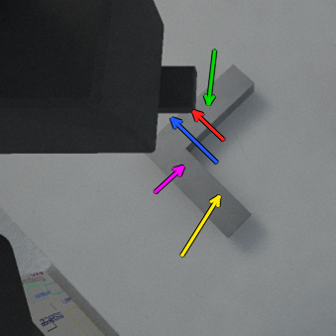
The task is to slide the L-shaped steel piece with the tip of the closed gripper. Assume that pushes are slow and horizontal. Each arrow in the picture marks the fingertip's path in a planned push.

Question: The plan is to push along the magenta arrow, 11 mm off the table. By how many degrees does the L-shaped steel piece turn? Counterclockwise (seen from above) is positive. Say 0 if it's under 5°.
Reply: 0
